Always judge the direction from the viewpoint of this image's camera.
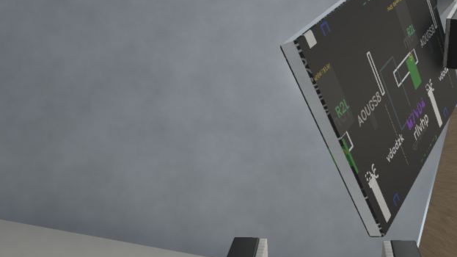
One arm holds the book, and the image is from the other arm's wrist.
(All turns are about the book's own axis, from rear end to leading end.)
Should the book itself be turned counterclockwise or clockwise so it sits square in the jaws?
Clockwise
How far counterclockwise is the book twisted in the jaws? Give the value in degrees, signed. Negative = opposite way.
+21.0
